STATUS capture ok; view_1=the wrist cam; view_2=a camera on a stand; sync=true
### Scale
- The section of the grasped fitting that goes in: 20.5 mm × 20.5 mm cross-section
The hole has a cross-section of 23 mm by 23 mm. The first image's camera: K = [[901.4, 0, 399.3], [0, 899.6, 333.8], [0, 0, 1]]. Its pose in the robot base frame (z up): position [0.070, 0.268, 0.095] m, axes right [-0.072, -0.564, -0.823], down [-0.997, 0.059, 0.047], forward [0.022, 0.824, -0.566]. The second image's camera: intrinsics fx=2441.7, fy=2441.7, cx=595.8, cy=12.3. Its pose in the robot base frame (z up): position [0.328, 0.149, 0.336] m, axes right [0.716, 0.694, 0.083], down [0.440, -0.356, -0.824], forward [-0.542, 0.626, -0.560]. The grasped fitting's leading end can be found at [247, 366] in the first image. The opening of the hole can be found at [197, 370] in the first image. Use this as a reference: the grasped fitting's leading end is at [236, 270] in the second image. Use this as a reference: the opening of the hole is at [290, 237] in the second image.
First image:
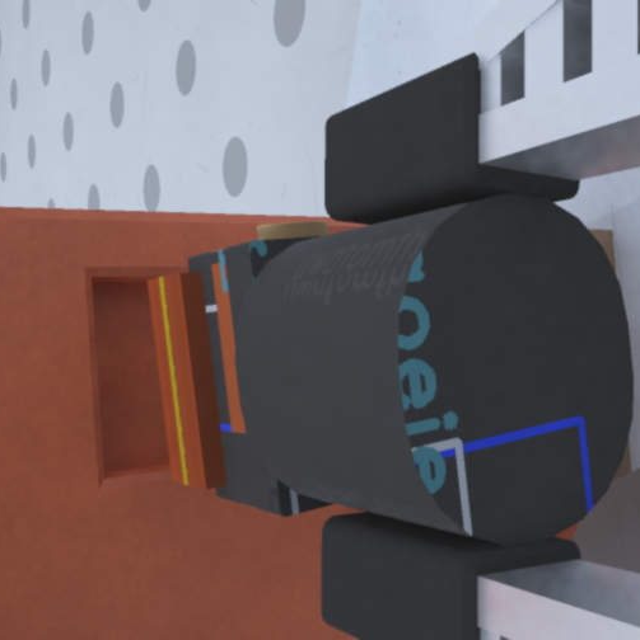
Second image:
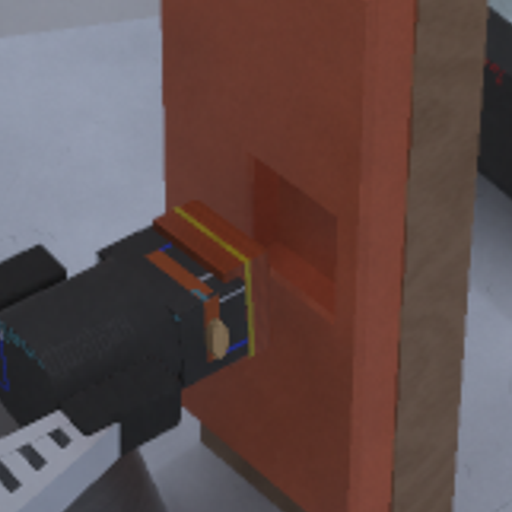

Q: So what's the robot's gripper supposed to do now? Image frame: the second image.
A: Turn the grasped fitting 4° clockwise, as seen from its tail end. Then slide it straight in.
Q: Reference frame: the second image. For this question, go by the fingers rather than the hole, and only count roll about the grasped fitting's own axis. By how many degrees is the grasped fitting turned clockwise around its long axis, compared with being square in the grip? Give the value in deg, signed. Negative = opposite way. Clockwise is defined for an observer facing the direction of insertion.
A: -8
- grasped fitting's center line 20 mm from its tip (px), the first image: [342, 367]
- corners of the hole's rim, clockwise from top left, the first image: [94, 275], [277, 274], [289, 454], [107, 479]
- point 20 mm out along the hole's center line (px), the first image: [272, 365]
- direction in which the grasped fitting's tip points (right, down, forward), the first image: [-0.57, 0.03, 0.82]
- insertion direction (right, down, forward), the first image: [-0.56, 0.06, 0.82]
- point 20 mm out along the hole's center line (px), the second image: [201, 285]
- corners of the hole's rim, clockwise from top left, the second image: [249, 156], [333, 219], [330, 319], [249, 255]
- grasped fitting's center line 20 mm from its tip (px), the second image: [142, 318]
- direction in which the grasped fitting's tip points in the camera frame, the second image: [0.72, -0.35, 0.60]
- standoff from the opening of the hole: 12.1 mm
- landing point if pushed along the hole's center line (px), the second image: [290, 241]
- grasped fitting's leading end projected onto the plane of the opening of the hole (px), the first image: [204, 369]
